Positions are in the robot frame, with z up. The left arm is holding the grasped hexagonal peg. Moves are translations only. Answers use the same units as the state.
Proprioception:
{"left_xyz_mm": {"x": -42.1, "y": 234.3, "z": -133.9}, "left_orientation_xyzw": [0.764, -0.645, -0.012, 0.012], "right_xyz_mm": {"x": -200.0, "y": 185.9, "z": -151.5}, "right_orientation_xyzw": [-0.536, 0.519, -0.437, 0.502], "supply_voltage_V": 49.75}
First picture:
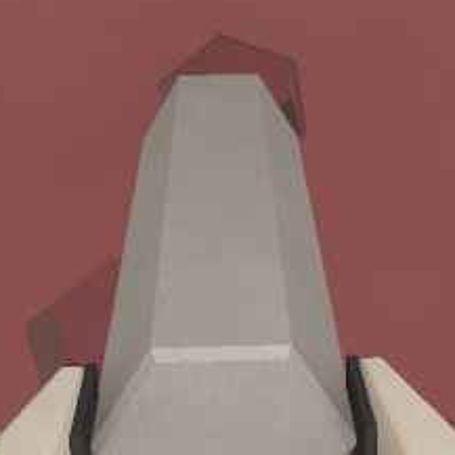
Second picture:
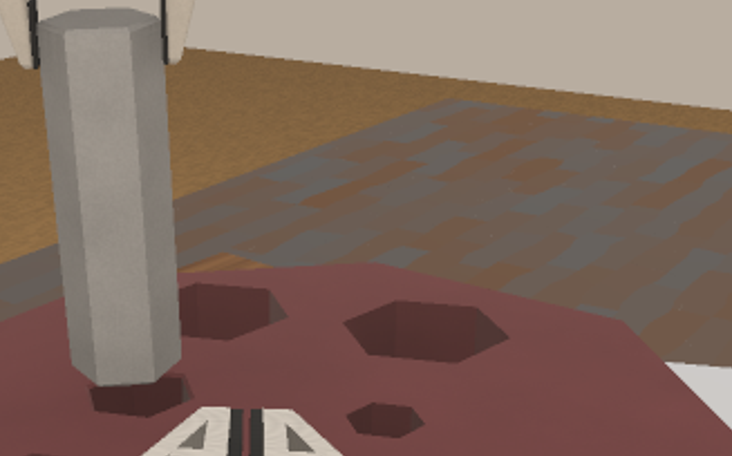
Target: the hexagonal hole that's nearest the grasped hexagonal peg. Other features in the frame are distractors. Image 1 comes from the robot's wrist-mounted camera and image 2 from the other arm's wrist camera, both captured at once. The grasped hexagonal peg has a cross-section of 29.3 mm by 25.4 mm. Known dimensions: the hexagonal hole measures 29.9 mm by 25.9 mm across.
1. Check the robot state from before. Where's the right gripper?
{"x": -200.0, "y": 185.9, "z": -151.5}
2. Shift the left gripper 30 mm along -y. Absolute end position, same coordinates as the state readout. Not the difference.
{"x": -42.1, "y": 204.3, "z": -133.9}
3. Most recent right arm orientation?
[-0.536, 0.519, -0.437, 0.502]
